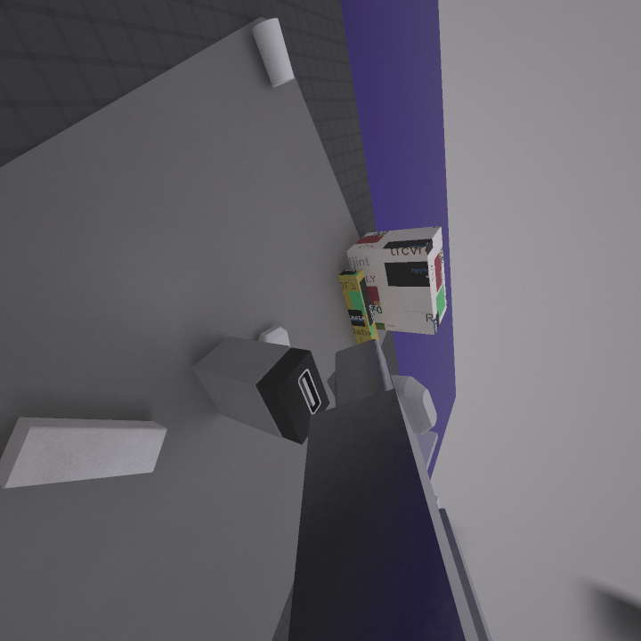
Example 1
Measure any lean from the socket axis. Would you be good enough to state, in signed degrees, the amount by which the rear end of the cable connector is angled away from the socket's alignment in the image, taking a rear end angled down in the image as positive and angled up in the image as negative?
-4°

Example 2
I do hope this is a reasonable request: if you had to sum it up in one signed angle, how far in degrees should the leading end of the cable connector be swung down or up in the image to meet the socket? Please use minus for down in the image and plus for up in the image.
+4°

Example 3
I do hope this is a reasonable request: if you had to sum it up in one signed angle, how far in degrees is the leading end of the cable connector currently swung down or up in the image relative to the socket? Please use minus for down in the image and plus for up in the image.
-4°

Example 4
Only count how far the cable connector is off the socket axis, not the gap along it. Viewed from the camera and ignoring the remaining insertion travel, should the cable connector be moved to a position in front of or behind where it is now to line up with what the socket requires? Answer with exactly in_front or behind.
behind

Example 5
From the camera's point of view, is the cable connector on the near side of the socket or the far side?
The near side.

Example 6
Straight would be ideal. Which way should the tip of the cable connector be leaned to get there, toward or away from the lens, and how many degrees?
Toward the lens, 9°

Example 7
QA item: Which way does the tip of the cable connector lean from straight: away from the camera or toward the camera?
The tip leans 9° away from the camera.

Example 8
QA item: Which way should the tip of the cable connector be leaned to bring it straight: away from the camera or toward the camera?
The tip should be leaned 9° toward the camera.

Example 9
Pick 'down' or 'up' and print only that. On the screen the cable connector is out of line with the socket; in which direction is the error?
up

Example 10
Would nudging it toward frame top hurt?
Yes
